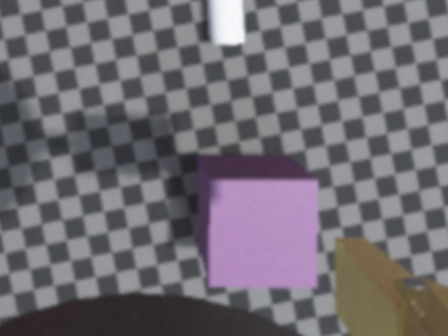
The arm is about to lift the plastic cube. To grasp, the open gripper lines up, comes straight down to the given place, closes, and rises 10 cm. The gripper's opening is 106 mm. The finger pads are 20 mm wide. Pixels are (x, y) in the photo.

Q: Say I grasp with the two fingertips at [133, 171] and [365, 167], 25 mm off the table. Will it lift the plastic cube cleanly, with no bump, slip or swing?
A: Yes
